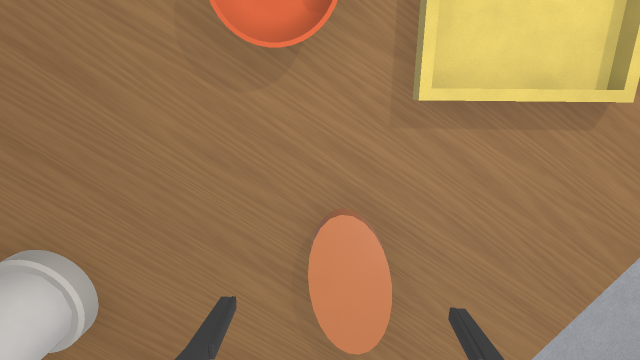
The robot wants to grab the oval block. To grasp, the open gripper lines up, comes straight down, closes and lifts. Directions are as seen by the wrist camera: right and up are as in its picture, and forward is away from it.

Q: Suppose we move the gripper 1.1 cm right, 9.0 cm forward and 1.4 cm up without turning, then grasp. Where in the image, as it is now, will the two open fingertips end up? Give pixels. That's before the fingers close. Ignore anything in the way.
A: [279, 242] and [417, 248]

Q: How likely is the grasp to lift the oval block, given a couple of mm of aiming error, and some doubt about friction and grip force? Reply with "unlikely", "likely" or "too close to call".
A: too close to call
